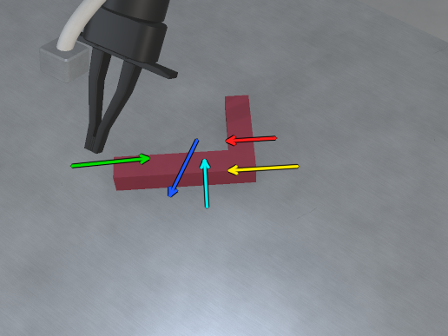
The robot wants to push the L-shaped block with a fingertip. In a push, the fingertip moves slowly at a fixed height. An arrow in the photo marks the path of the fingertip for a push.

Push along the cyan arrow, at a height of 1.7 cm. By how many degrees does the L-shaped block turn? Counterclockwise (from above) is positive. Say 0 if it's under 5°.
0

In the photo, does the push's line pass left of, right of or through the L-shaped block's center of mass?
Through it

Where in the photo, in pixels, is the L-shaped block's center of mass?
(203, 155)

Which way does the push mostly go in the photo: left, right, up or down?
up
